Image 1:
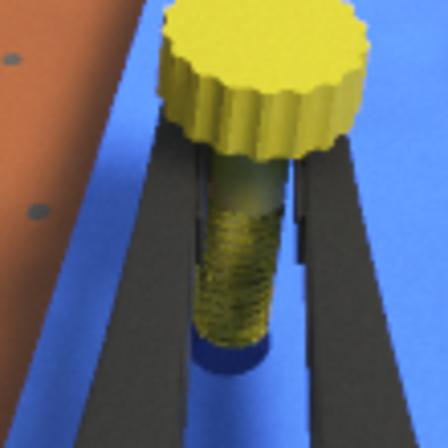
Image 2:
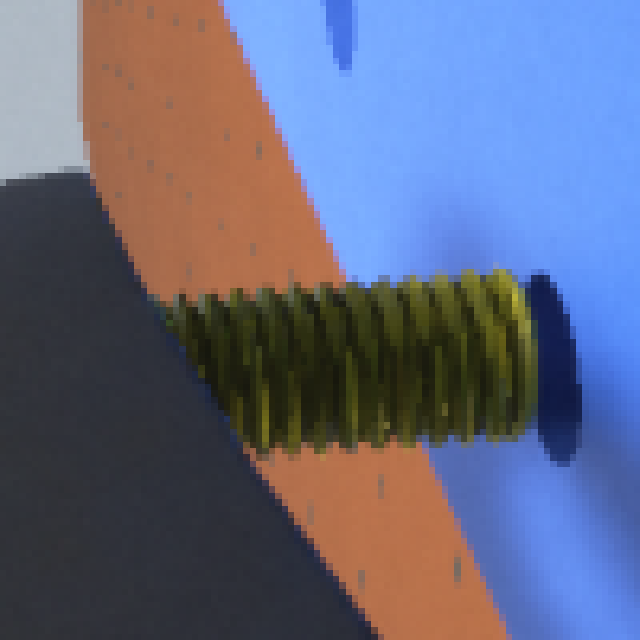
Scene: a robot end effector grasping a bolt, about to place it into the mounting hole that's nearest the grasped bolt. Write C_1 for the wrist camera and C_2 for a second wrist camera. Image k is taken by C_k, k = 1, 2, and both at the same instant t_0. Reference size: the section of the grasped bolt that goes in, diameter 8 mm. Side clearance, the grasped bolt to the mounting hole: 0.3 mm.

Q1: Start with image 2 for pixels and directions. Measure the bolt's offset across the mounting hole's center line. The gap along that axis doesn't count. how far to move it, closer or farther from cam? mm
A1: closer, 1 mm

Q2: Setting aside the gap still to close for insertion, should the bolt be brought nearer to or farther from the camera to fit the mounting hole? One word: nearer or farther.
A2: nearer

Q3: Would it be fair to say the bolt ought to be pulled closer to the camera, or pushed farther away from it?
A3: pulled

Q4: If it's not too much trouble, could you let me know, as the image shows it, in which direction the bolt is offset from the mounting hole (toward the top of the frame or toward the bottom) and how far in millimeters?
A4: Toward the top of the frame, 1 mm

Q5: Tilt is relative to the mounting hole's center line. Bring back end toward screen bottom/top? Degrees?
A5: Toward screen bottom, 3°

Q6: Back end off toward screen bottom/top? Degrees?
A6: Toward screen top, 3°
